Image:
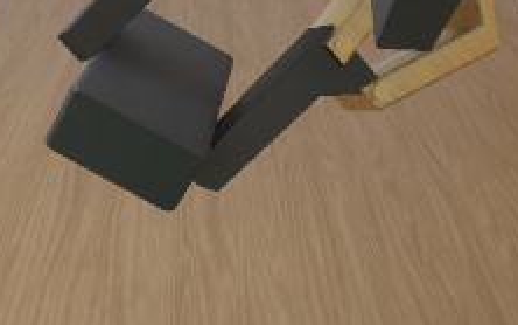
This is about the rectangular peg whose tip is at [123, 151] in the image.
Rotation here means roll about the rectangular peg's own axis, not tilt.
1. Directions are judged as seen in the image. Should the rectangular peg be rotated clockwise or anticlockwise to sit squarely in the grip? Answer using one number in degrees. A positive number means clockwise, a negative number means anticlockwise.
19
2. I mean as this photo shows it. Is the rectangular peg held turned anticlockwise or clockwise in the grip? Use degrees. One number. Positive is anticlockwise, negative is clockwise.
19
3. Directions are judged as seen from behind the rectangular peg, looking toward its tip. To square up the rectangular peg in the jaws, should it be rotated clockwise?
no
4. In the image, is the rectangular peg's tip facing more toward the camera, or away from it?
toward
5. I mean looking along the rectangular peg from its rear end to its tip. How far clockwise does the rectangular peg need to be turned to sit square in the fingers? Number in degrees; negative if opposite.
-19
